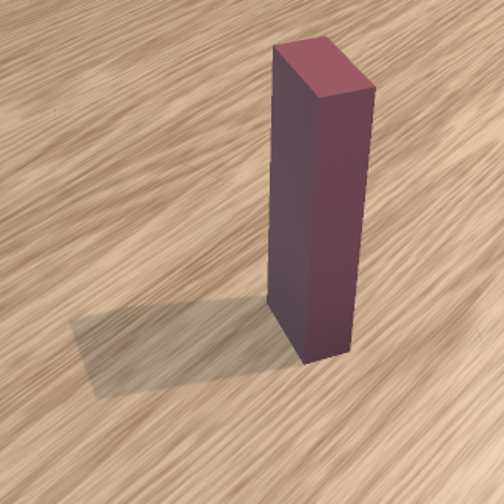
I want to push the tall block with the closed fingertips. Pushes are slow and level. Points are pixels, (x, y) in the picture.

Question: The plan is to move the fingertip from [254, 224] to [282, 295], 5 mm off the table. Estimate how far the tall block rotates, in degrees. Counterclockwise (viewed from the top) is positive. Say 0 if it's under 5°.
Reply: 6

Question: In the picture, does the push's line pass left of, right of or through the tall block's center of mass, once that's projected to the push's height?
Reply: Left of it
